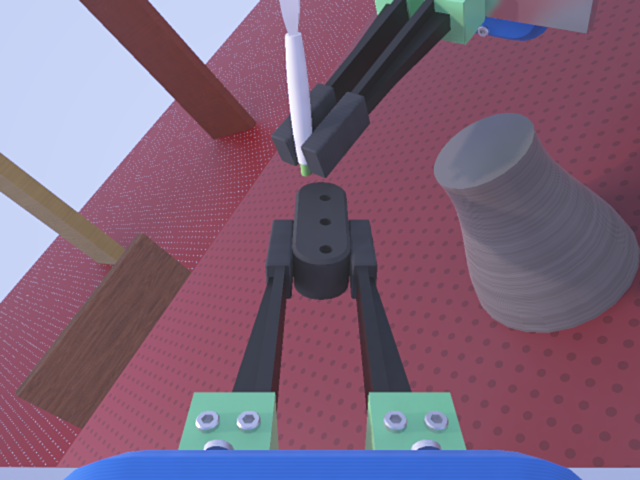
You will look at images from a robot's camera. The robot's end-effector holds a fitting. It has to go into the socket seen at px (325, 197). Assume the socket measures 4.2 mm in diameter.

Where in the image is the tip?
(306, 173)
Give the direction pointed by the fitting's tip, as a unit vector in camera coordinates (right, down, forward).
[0.07, 0.79, 0.60]
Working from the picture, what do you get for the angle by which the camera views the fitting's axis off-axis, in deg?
60 deg
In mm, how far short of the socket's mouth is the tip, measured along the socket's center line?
6.2 mm
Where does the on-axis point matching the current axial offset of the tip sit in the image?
(325, 182)
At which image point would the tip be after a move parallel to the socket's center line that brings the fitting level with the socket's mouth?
(306, 188)
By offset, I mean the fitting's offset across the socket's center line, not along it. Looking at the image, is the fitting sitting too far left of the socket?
Yes
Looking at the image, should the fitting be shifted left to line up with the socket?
No
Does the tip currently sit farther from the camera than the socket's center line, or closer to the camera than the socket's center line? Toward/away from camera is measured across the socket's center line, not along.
farther
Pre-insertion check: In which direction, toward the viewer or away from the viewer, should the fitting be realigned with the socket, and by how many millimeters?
Toward the viewer, 6.5 mm
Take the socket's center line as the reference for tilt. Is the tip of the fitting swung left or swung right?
It's swung right.
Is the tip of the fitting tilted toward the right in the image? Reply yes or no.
yes
